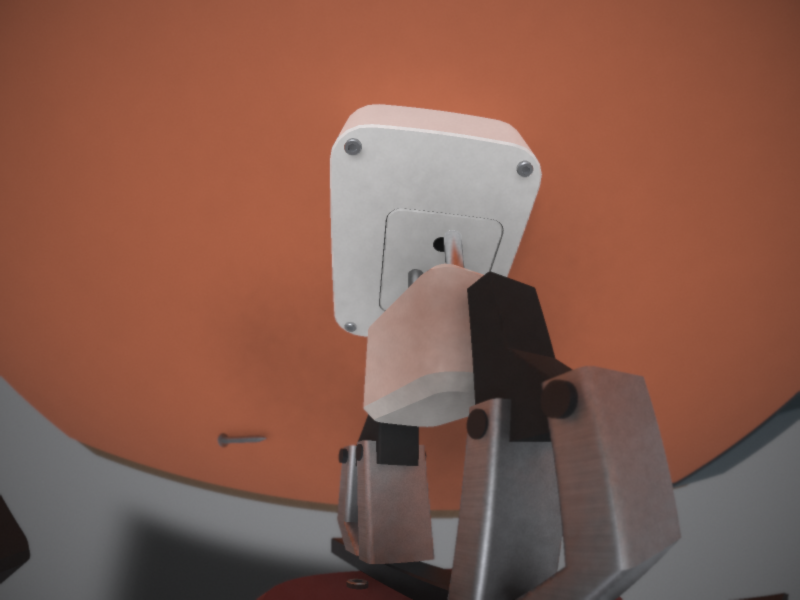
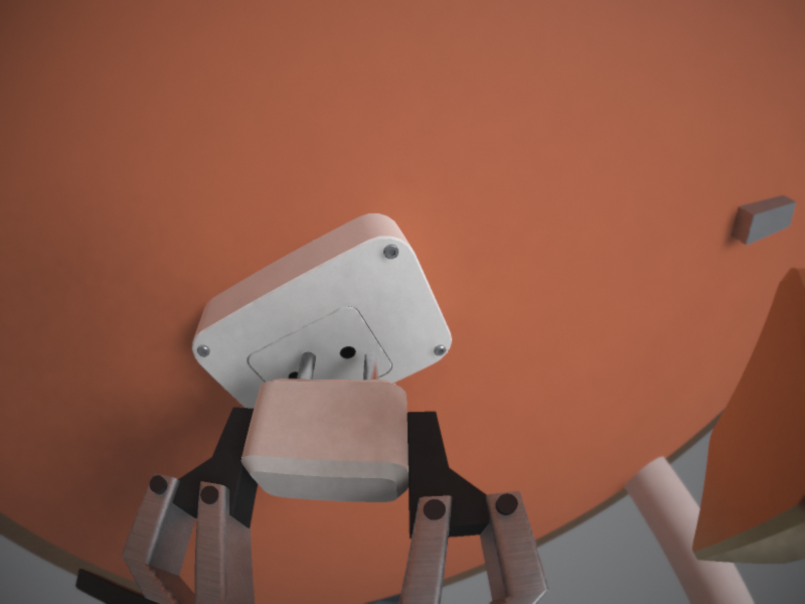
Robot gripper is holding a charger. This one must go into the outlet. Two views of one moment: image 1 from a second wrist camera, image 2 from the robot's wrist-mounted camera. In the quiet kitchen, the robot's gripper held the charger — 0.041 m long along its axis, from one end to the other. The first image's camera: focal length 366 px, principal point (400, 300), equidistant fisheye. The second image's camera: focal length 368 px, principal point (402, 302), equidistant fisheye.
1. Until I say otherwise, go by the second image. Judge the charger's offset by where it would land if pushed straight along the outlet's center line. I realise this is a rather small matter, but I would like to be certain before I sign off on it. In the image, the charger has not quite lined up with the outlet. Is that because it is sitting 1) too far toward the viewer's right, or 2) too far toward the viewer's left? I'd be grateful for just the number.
1
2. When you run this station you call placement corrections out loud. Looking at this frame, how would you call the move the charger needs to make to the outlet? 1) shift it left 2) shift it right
1
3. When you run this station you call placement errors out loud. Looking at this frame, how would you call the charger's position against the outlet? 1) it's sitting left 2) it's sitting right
2
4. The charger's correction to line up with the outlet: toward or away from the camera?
Away
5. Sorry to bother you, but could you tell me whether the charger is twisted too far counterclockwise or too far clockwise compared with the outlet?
Clockwise
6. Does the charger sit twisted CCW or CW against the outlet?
It sits twisted 21° CW.
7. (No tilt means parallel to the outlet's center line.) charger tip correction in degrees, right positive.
-13
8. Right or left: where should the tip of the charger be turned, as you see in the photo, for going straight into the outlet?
left
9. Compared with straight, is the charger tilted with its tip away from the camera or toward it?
It's tilted with its tip toward the camera.
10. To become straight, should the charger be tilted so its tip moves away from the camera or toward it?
It should be tilted so its tip moves away from the camera.
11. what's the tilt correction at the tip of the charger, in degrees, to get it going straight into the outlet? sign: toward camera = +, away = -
-8°
